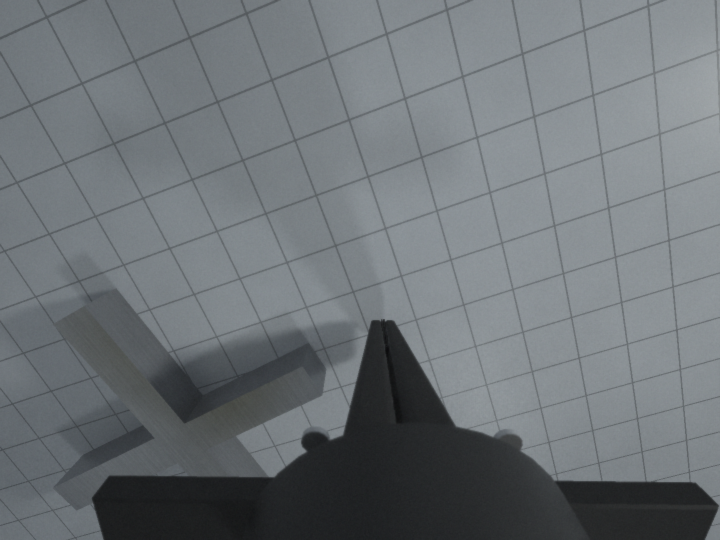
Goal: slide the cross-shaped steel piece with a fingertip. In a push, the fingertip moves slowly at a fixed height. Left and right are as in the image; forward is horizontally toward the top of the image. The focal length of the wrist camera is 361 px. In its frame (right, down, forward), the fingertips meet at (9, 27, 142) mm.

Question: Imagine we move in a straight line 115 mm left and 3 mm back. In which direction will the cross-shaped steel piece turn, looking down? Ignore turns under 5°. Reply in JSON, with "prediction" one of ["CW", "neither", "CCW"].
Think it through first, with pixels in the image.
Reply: The push goes from (382, 338) to (92, 346).
In the image, it goes mostly left.
The center of mass is at (190, 428).
The push's line passes above the center of mass.
Pushing left, above the center of mass, turns it counterclockwise.
Answer: {"prediction": "CCW"}
